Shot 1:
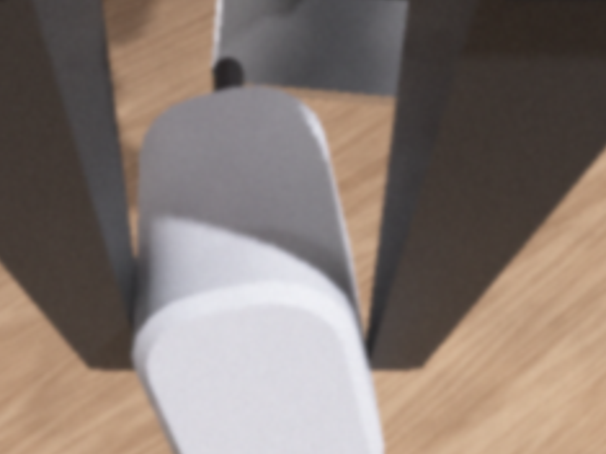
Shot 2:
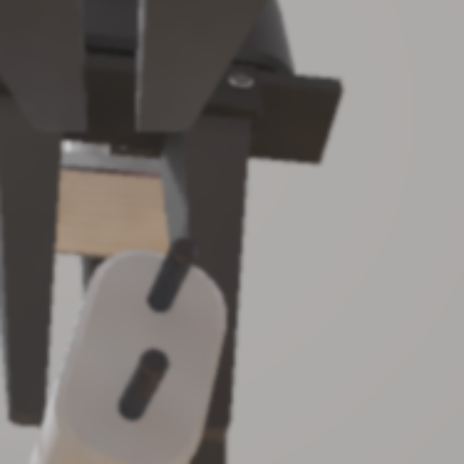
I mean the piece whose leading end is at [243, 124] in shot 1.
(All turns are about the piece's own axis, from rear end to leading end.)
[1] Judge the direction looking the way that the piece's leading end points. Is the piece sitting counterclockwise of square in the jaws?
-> Yes
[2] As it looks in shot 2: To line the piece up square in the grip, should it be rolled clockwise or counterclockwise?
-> Counterclockwise
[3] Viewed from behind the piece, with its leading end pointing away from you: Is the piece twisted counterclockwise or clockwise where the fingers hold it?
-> Counterclockwise
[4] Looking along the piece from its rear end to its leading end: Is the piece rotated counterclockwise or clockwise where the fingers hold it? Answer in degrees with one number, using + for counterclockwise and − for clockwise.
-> 13
